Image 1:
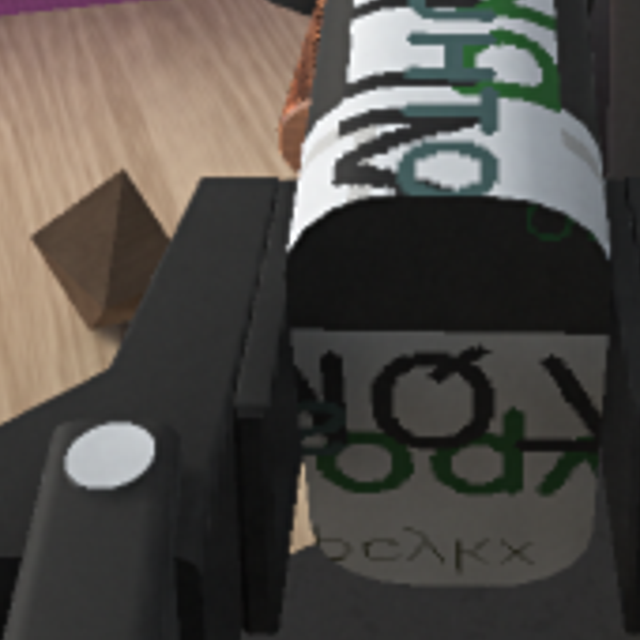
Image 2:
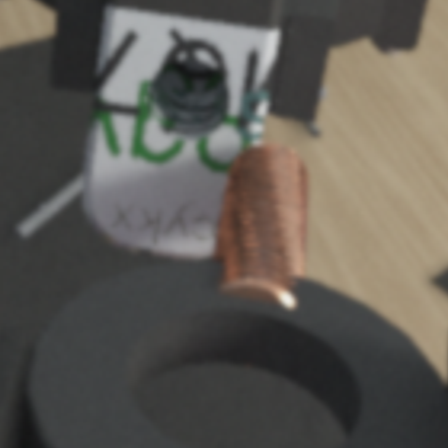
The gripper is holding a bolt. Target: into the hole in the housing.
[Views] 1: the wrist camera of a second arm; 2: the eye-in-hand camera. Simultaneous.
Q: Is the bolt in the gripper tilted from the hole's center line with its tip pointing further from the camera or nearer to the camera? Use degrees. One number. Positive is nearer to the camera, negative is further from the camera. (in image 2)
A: 8.5

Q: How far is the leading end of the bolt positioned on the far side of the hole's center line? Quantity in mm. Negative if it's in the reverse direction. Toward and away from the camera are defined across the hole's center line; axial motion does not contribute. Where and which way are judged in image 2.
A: 8.9

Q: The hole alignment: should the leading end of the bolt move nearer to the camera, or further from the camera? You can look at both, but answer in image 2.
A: nearer

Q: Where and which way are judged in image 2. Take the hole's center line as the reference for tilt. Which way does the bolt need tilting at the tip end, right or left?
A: Left

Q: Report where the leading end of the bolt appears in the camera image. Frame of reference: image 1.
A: (329, 145)

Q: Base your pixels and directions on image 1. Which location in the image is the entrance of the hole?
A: (447, 90)

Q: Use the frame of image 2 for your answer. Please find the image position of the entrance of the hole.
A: (188, 99)

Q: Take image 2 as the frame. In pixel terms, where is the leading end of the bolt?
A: (268, 177)

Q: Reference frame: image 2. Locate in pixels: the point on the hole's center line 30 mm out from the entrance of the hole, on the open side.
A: (173, 184)

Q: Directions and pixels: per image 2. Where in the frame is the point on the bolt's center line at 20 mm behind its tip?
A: (257, 267)

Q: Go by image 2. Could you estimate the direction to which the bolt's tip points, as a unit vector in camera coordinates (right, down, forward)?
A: [0.07, -0.28, 0.96]

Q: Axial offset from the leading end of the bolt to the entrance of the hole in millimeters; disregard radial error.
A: 0.8 mm

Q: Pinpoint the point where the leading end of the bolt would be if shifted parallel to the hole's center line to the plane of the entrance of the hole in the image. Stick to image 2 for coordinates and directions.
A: (268, 175)

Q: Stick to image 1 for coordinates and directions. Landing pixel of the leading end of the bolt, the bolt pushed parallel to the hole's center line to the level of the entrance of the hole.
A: (328, 152)
